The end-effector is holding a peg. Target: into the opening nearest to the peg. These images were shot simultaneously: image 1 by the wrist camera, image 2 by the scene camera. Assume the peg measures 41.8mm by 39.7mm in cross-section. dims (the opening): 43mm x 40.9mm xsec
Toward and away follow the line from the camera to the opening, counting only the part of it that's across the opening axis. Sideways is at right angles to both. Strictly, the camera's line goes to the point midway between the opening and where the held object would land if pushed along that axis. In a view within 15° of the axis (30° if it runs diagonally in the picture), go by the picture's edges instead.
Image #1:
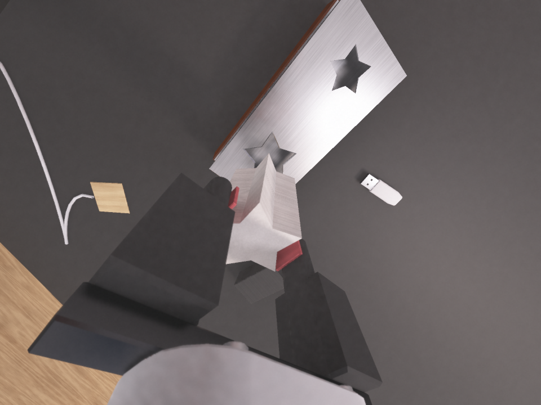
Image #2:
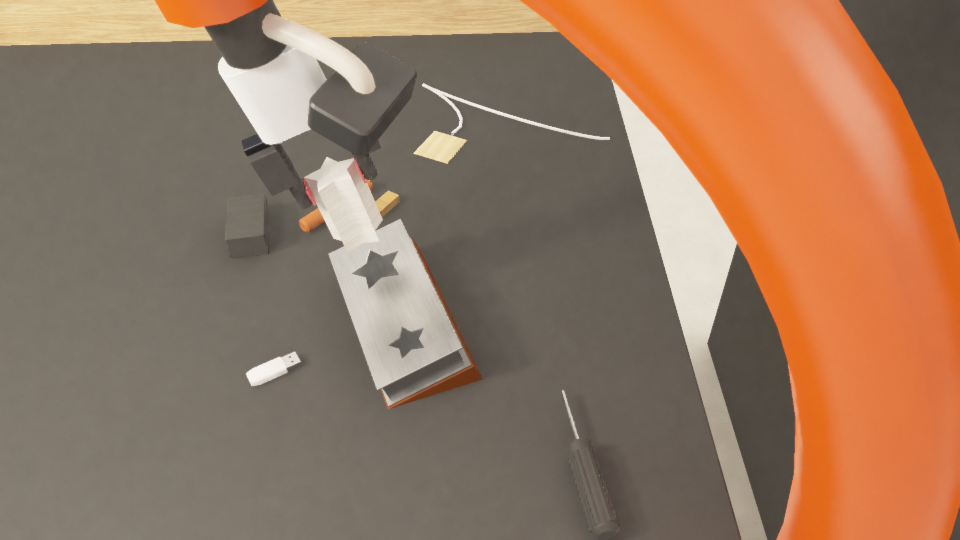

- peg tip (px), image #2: (359, 234)
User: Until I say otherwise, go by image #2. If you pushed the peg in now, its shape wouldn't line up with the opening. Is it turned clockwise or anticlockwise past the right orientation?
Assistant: It's turned clockwise past it.
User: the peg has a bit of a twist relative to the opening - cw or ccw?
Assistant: cw
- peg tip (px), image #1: (264, 182)
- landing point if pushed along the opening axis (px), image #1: (263, 165)
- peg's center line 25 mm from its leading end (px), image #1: (261, 199)
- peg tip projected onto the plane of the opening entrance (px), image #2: (375, 260)
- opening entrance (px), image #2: (377, 267)
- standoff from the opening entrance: 34 mm
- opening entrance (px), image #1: (269, 159)
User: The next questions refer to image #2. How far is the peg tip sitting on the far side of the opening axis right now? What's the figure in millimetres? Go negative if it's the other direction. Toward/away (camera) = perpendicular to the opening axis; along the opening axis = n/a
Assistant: 7
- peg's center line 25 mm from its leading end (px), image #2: (348, 210)
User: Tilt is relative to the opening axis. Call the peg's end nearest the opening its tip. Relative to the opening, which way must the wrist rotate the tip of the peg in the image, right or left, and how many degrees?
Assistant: Right, 4 degrees
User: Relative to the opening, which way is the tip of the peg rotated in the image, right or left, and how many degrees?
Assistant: Left, 4 degrees
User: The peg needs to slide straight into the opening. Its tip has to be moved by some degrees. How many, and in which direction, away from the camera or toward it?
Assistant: 4 degrees, away from the camera.
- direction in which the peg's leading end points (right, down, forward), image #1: [0.05, -0.53, 0.85]
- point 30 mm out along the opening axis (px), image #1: (271, 173)
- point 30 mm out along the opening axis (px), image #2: (363, 243)
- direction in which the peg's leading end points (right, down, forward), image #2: [0.23, 0.70, 0.68]
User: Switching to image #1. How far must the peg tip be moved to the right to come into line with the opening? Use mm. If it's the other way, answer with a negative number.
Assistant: 6
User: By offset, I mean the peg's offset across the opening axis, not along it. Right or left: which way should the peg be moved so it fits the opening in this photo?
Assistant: right
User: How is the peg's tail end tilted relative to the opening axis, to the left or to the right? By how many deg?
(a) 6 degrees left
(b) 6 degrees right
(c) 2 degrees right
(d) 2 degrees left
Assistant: a
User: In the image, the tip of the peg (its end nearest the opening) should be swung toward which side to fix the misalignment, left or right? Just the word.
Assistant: left
